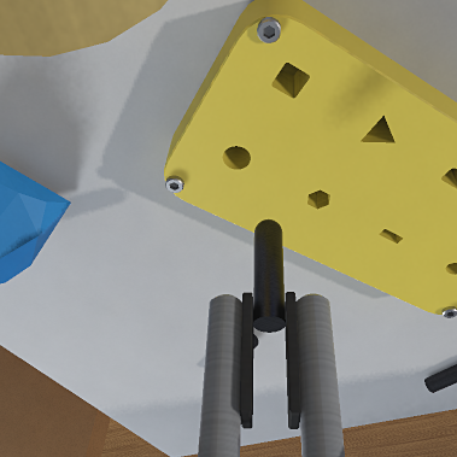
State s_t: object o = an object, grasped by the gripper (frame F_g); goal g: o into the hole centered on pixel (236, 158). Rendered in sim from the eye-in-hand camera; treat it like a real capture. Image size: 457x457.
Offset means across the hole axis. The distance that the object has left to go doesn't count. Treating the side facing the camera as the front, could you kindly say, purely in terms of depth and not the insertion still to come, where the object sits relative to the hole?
Behind it
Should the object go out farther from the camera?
No
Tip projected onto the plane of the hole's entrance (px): [268, 187]
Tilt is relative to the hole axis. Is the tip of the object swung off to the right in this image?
No.
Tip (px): [268, 222]
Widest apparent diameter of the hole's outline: 28 px
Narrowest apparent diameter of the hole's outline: 23 px
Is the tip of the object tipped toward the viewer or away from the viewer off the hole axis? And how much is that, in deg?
Toward, 5.8°
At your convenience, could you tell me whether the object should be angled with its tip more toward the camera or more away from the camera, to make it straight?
Away
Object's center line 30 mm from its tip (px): [269, 312]
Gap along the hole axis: 16.0 mm
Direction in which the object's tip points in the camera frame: [0.03, -0.79, 0.61]
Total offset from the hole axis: 14.5 mm
